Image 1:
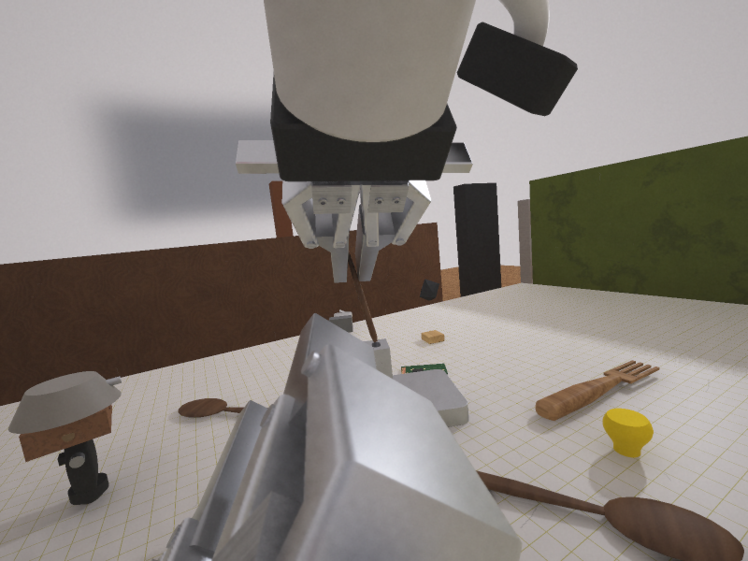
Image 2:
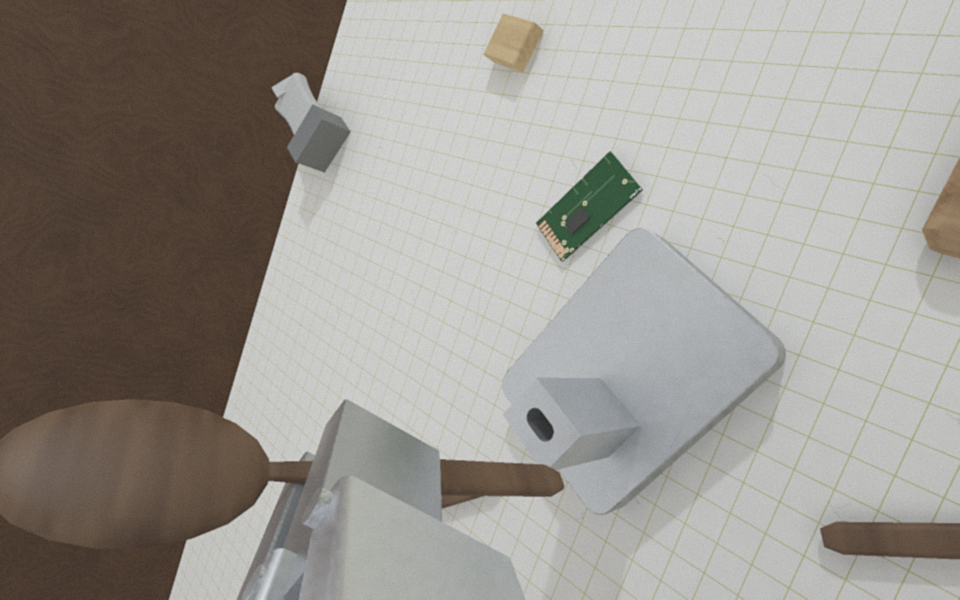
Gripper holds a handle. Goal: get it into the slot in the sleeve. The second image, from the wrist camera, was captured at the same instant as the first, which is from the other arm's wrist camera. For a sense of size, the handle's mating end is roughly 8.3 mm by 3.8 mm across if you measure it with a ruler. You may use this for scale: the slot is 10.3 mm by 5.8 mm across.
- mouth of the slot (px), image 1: (376, 344)
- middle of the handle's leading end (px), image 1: (375, 341)
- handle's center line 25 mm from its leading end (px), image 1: (363, 303)
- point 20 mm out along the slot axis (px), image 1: (373, 315)
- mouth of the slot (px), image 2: (539, 424)
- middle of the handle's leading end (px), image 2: (559, 480)
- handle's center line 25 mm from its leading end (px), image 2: (474, 478)
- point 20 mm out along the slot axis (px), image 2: (496, 429)
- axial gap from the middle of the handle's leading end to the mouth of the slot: 7 mm
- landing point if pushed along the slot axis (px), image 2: (573, 476)
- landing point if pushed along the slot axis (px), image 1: (376, 353)
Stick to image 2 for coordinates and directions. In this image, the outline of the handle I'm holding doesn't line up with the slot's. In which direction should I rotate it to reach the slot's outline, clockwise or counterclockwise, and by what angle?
Counterclockwise, 5°.
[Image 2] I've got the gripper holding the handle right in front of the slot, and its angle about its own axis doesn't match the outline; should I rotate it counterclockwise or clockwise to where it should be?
Rotate it 5° counterclockwise.
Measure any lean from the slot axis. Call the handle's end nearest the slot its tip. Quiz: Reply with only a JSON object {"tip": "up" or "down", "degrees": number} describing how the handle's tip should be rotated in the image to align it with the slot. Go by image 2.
{"tip": "up", "degrees": 11}
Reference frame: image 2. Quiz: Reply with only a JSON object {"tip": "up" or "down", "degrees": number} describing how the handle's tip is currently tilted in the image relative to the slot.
{"tip": "down", "degrees": 11}
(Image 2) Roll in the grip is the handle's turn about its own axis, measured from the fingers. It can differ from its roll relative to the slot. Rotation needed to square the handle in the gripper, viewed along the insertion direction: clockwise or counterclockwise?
Counterclockwise
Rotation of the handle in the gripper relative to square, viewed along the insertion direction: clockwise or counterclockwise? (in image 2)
Clockwise
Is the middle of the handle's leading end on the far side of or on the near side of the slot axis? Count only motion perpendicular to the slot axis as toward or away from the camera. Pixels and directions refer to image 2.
near side
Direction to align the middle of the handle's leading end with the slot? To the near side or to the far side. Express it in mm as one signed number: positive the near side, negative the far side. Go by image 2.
-7
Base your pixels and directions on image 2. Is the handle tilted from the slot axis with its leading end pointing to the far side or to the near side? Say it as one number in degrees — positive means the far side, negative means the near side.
-19
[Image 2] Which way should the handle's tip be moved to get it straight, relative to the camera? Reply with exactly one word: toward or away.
away
